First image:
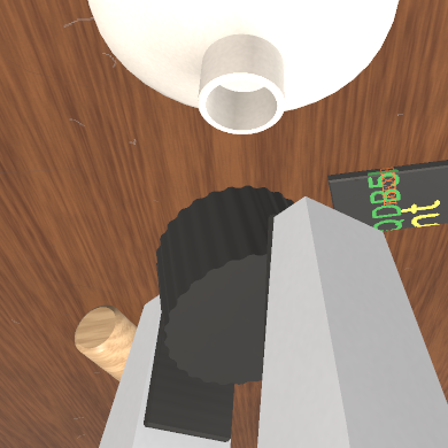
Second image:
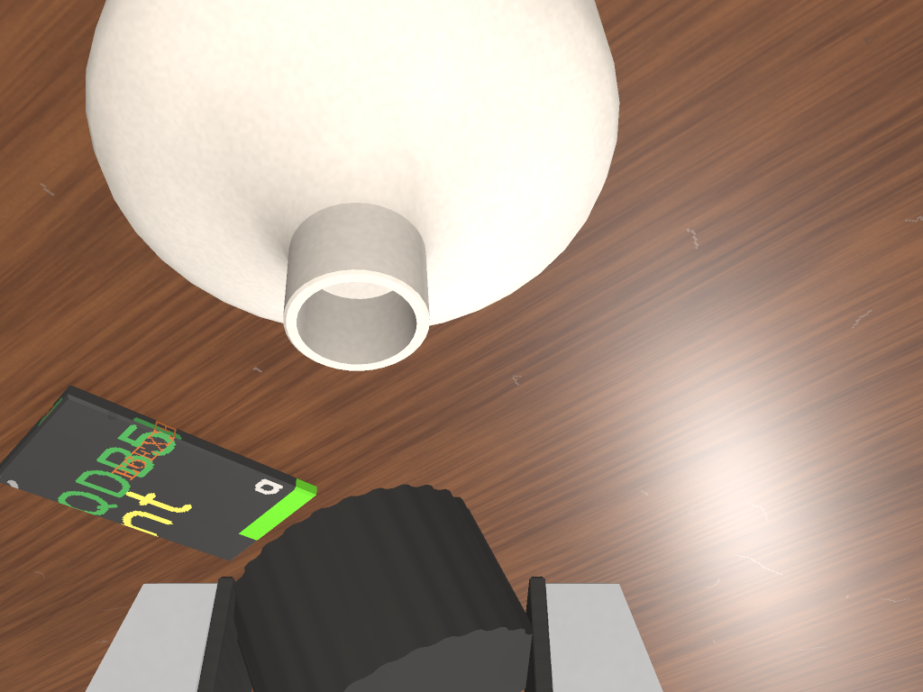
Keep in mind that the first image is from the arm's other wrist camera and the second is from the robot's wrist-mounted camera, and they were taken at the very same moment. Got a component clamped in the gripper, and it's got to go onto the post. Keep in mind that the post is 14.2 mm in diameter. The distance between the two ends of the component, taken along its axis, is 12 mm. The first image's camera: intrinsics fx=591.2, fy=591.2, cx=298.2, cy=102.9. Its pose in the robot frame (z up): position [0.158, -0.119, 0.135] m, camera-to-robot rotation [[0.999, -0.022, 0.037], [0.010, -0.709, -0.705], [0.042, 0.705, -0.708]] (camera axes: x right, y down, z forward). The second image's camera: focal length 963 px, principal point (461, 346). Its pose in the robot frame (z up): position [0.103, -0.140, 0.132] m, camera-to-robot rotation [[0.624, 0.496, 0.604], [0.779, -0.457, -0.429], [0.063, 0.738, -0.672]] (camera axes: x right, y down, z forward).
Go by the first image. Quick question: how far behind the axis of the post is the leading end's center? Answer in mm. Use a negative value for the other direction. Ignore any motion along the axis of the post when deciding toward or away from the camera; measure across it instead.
-0.3
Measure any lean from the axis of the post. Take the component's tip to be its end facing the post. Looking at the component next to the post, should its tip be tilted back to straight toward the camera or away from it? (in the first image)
Its tip should be tilted back toward the camera.
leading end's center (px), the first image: (235, 249)
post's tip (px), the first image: (241, 106)
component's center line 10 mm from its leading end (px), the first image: (250, 306)
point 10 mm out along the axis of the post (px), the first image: (239, 153)
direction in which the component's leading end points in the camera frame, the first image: [-0.27, -0.45, 0.85]
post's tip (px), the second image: (356, 325)
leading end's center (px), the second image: (355, 569)
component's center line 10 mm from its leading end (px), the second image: (404, 682)
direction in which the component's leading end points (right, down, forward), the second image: [-0.42, -0.68, 0.60]
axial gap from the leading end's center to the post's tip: 26.7 mm
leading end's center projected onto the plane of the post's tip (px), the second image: (358, 322)
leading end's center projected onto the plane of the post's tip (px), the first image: (240, 105)
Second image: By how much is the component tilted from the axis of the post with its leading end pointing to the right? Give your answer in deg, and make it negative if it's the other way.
-21
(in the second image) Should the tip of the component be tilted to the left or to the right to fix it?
The tip should be tilted to the right.
